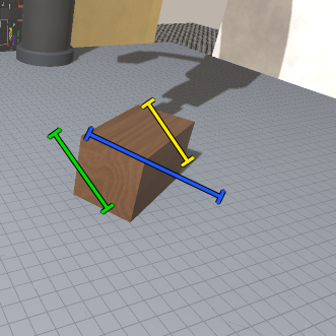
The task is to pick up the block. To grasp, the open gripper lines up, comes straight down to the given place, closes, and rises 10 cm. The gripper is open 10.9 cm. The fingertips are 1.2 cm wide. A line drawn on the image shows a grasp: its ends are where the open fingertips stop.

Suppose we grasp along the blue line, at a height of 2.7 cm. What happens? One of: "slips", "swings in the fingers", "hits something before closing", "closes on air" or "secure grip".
secure grip
